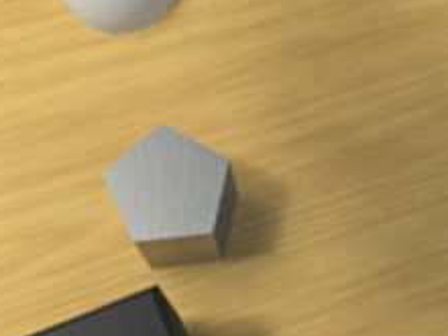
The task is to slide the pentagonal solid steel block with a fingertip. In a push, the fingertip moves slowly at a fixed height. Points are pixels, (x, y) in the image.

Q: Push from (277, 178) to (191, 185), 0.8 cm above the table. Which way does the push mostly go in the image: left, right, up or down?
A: left

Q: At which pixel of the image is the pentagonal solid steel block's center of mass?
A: (175, 202)

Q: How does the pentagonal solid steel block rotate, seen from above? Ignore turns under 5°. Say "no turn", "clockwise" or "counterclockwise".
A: counterclockwise
